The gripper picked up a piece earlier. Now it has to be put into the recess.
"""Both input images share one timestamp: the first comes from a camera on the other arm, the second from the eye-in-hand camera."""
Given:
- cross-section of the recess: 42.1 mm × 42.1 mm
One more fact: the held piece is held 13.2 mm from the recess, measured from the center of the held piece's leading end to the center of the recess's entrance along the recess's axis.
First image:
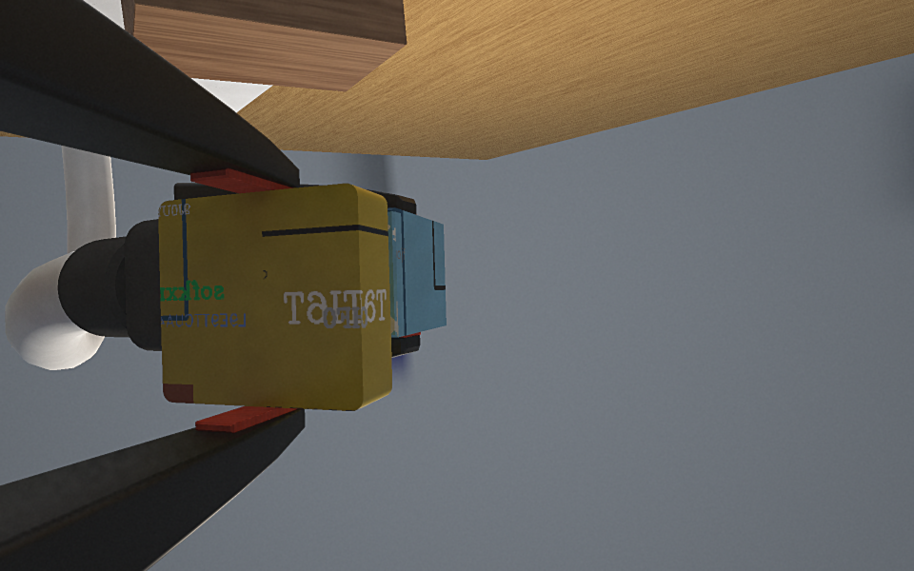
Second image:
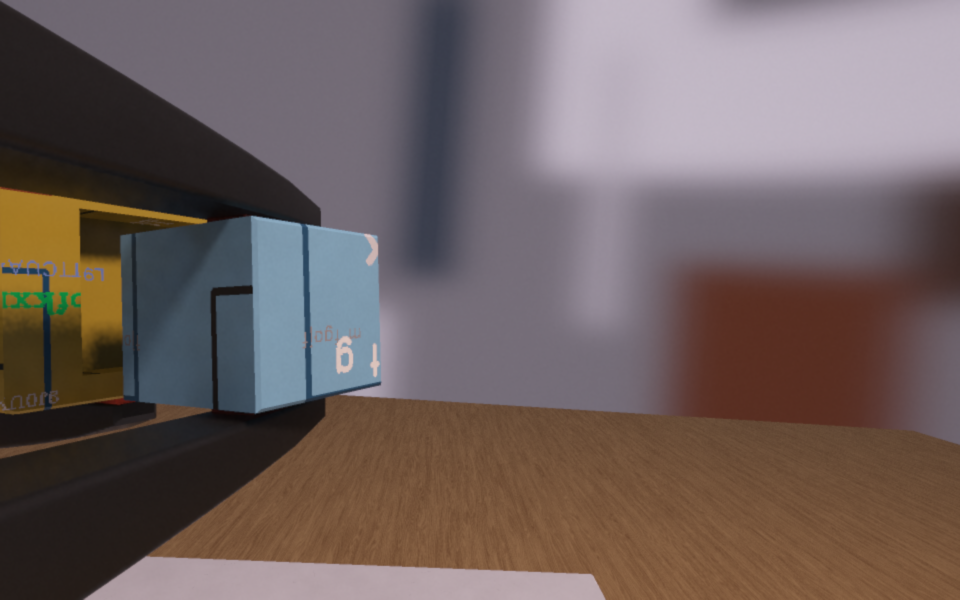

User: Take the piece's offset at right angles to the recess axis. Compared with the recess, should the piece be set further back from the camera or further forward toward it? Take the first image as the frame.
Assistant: Further back
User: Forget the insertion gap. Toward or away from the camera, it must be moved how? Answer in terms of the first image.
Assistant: Away from the camera
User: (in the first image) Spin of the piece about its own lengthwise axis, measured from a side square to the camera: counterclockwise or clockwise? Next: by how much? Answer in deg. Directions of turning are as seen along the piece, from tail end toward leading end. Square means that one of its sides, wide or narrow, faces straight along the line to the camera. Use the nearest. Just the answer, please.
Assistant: clockwise, 4°
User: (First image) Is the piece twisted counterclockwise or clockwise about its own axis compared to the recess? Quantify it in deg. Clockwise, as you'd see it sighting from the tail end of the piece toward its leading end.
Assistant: 0°
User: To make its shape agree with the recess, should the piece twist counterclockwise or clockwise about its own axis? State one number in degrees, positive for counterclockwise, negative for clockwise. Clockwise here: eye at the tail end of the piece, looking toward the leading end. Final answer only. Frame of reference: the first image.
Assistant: 0
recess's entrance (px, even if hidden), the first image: x=312, y=296
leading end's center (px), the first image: x=337, y=274
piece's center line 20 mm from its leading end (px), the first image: x=367, y=275
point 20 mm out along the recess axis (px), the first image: x=346, y=295
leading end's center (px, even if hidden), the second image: x=196, y=315
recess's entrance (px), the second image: x=163, y=292
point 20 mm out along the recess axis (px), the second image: x=208, y=289
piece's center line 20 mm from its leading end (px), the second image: x=245, y=314
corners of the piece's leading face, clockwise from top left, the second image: x=122, y=239, x=253, y=251, x=256, y=376, x=125, y=396
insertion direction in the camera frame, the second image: [-0.88, 0.03, 0.47]
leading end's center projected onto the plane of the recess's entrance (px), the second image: x=167, y=316
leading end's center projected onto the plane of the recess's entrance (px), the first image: x=314, y=273
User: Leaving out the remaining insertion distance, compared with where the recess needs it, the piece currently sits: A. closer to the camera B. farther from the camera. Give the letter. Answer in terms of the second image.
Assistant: B
